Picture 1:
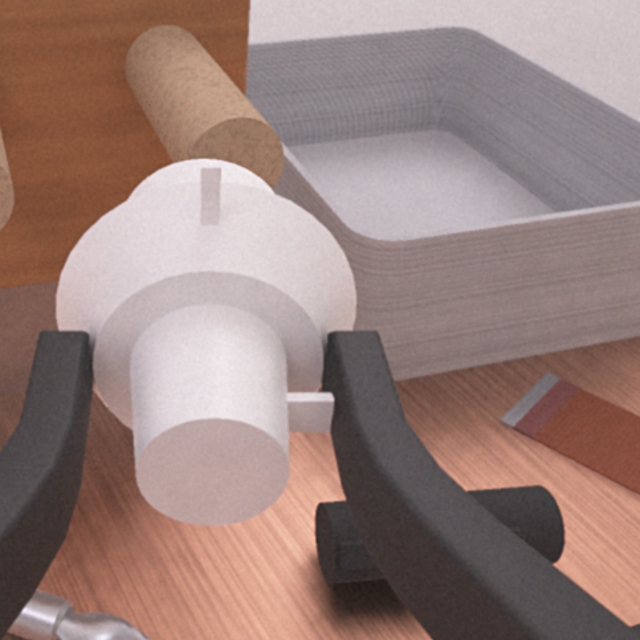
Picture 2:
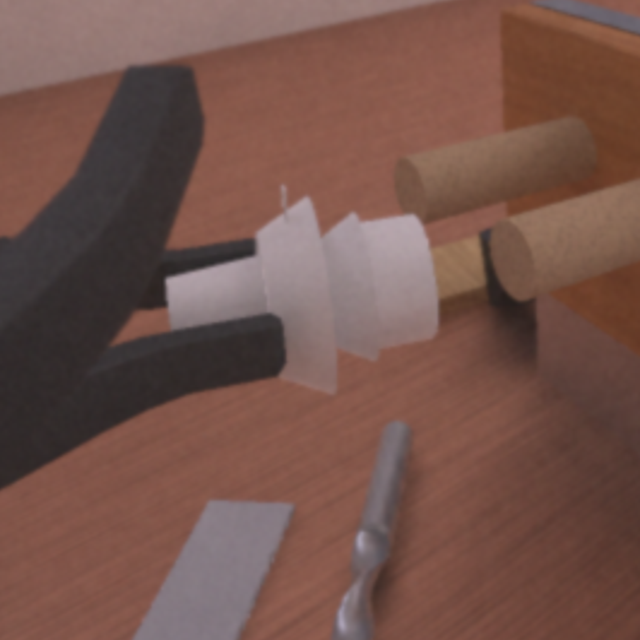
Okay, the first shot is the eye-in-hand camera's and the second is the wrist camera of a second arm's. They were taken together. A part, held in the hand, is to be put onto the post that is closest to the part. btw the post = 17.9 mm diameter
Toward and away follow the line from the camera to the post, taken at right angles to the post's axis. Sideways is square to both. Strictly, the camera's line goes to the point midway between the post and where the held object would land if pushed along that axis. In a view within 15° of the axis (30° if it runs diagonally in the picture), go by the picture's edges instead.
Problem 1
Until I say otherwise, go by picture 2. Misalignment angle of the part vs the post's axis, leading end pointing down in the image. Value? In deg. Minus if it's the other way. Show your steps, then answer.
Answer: Leading end at [422, 275]
50 mm back along its center line: [181, 318]
If it were straight, that would be at [191, 348]
The difference has a component of 32.3 px up in the image
At about 5.16 px/mm, that's 32.3 / 5.16 = 6.3 mm
Its rear end leans asin(6.3 / 50) = 7° that way, so its leading end points down in the image
Final answer: 7
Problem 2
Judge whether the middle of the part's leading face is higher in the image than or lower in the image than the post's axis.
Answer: Higher
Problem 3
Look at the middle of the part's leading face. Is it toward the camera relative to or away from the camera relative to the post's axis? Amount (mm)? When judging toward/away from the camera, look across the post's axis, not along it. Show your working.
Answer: Picture 2: leading end at [422, 275], post at [512, 260]
Picture 1: leading end at [202, 236], post at [235, 166]
Let g be the gap along the axis, d the offset away from picture 2's camera, and s the offset downward in picture 2
s ≈ -2.6 mm
In picture 2 it looks 19.5 mm out along the axis: 0.88 g + 0.48 d = 19.5
In picture 1 it looks -10.5 mm across the axis (right is positive): -1.0 d - 0.06 s = -10.5
Solving: g = 16.3 mm, d = 10.7 mm
Final answer: Away, 10.7 mm
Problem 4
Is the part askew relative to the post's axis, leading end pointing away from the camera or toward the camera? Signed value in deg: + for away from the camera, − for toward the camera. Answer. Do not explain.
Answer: -12
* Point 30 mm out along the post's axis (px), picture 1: [296, 254]
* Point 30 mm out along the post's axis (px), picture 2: [386, 300]
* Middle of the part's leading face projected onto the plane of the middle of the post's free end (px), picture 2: [486, 255]
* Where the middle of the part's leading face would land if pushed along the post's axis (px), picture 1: [176, 189]
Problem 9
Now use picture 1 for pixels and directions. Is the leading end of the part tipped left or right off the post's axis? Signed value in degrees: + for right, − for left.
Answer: 12
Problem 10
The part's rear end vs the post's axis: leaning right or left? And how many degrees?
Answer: Left, 12 deg
